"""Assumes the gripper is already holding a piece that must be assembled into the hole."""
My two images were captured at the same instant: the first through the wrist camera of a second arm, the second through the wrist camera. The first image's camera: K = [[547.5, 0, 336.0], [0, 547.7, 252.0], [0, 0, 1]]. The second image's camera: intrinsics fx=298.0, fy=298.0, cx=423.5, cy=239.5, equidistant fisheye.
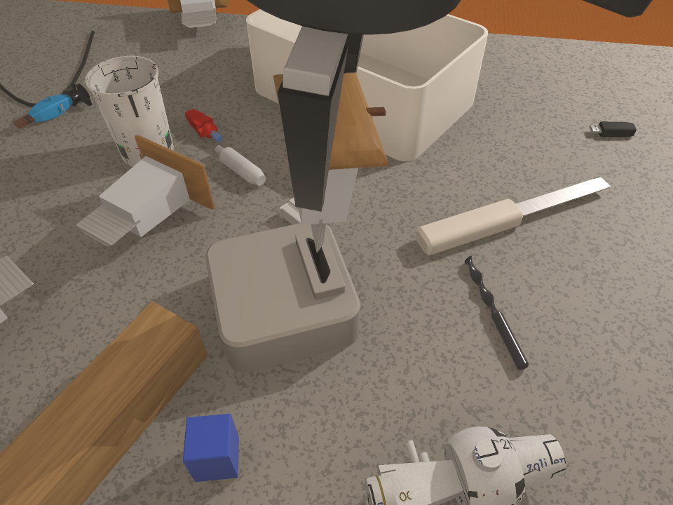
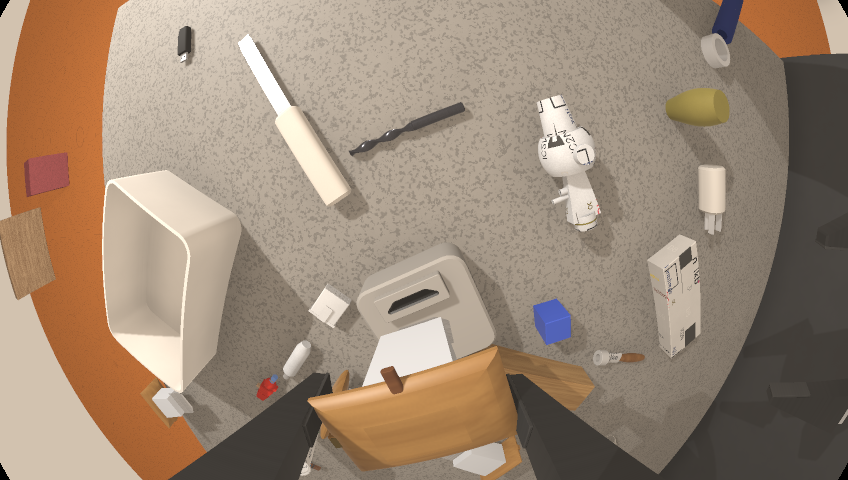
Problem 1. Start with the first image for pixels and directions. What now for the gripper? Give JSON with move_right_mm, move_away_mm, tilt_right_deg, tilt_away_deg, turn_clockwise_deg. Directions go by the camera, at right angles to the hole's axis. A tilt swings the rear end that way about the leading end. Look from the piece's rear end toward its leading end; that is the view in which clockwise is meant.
{"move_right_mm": 0.9, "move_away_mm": 4.5, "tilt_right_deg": -6, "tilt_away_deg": 2, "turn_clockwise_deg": -6}
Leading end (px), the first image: [316, 229]
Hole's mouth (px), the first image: [319, 259]
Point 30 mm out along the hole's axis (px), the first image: [317, 220]
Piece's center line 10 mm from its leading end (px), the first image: [317, 215]
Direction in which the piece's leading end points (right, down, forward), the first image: [-0.10, 0.63, 0.77]
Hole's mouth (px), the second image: [411, 300]
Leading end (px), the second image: [418, 326]
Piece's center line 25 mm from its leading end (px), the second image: [418, 352]
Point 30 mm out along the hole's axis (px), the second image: [409, 328]
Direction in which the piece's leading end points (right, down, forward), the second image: [-0.02, -0.18, 0.98]
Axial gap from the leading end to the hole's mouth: 28 mm
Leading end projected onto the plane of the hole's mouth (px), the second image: [419, 300]
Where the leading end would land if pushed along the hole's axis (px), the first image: [317, 265]
